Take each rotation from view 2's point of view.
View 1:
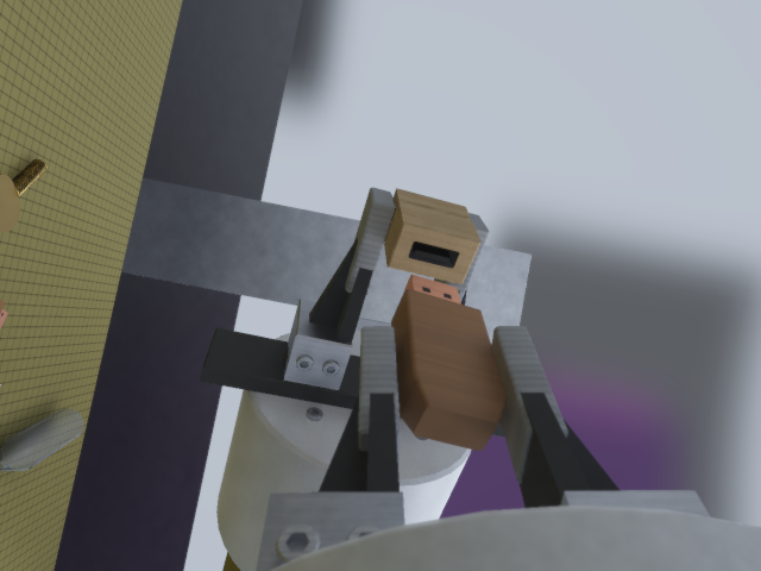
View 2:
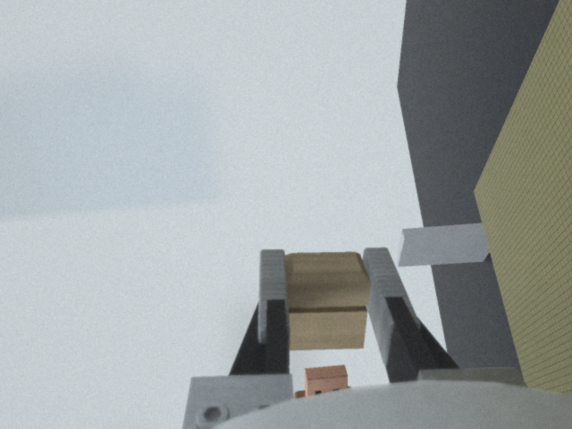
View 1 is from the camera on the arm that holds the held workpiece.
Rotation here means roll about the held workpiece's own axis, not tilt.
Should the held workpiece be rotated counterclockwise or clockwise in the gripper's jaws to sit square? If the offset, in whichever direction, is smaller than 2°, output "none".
Clockwise
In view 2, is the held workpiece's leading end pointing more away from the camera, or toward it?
Toward
